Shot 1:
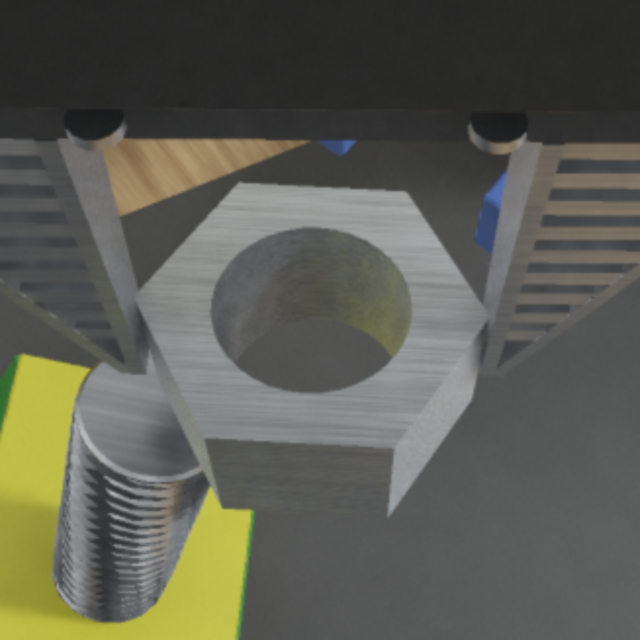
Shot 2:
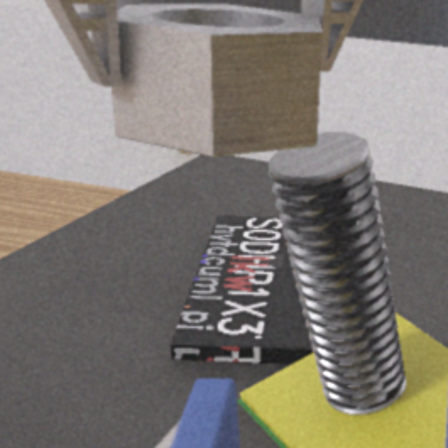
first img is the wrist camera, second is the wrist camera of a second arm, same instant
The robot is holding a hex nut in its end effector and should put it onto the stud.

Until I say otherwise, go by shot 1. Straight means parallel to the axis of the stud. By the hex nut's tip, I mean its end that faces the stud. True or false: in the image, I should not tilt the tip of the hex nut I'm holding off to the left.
False
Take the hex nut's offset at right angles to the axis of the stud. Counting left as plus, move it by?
20.3 mm
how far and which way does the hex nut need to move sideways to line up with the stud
20.3 mm left
